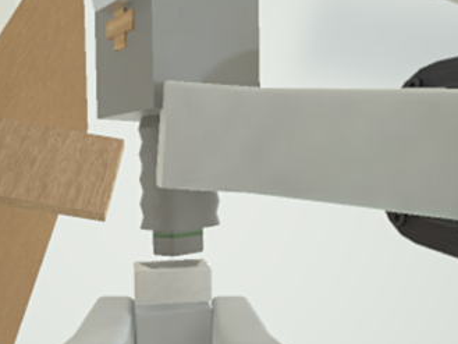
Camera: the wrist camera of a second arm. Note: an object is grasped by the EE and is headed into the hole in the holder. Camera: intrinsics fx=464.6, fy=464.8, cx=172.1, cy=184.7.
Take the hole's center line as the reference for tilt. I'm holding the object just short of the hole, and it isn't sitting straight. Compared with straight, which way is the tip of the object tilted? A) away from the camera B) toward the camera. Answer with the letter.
B

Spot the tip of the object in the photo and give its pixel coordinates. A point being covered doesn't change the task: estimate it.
(181, 252)

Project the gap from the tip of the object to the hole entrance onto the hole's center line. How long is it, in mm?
1 mm

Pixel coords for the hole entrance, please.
(171, 264)

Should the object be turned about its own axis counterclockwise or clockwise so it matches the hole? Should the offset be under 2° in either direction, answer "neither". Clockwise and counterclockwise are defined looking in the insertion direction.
clockwise

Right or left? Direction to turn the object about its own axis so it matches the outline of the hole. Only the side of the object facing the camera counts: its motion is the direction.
left

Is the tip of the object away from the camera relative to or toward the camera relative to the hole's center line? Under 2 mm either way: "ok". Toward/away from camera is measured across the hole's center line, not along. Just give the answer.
away

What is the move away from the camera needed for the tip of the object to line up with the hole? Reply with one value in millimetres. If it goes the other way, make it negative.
-4

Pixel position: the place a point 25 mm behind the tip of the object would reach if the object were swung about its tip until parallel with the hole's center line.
(180, 139)

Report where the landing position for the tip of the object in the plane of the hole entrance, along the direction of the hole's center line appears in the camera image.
(181, 259)

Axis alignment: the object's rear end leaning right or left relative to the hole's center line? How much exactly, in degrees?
0°

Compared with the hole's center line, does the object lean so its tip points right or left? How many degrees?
0°

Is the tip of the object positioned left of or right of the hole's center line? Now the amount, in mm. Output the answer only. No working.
right, 2 mm

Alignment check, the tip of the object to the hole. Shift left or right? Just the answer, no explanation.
left

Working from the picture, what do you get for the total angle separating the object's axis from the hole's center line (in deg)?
3°
